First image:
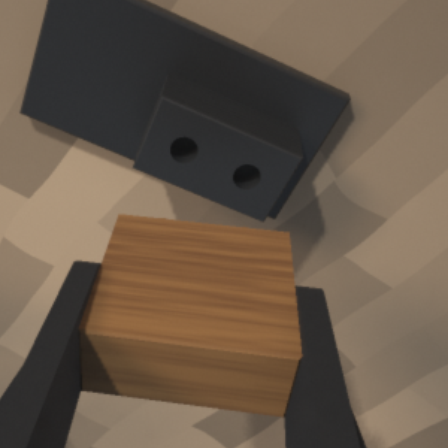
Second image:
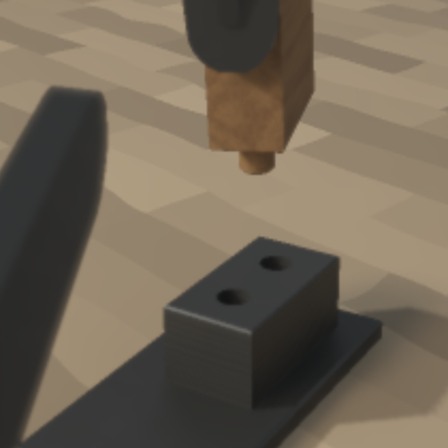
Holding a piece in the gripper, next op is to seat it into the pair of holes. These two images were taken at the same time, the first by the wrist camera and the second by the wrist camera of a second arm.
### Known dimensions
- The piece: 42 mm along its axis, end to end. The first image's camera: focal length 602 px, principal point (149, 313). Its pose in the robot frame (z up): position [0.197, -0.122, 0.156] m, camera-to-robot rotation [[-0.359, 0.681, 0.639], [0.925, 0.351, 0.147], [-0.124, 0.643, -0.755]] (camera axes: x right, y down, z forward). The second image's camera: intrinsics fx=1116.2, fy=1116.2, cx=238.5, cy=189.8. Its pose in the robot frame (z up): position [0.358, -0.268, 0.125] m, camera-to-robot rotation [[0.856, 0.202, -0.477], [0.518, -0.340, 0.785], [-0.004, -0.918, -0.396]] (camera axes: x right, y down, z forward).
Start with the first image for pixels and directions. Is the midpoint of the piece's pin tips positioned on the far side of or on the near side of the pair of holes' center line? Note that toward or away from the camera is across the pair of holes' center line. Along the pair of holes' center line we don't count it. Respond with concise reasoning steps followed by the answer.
The first image: tip at (201, 234), pair of holes at (215, 163)
The second image: tip at (266, 152), pair of holes at (255, 279)
Let g be the gap along the axis, d the offset away from the first image's camera, and s the offset to the right in the first image
s ≈ -1.5 mm
In the first image it looks 14.4 mm out along the axis: 0.44 g + 0.9 d + 0.01 s = 14.4
In the second image it looks 23.6 mm out along the axis: 0.88 g - 0.08 d + 0.46 s = 23.6
Solving: g = 27.8 mm, d = 2.4 mm
=> Far side

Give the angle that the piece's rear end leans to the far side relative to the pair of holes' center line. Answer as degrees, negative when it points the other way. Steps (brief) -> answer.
If it were straight, the piece would be seen about 33° from end-on
It's seen about 31° from end-on
Its rear end leans 33 - 31 = 2° to the near side, so its tip points to the far side
=> -2

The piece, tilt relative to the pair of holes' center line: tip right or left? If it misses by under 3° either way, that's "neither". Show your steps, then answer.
Tip at (201, 234)
30 mm back along its center line: (191, 325)
If it were straight, that would be at (191, 330)
The difference has a component of 1.2 px left
At about 5.92 px/mm, that's 1.2 / 5.92 = 0.2 mm
Its rear end leans asin(0.2 / 30) = 0° that way
=> neither

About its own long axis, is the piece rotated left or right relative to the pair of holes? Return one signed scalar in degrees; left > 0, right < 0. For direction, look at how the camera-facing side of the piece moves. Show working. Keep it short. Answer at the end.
Across its tip, its midline runs from (147, 228) to (257, 240)
Matched to the pair of holes, that would run from (151, 213) to (251, 255)
So it's rolled about 19° left
=> 19
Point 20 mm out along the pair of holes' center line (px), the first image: (211, 206)
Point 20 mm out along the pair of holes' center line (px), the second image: (255, 186)
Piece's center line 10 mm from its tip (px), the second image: (264, 101)
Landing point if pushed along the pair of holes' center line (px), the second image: (265, 284)
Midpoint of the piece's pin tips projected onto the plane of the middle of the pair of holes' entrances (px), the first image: (208, 172)
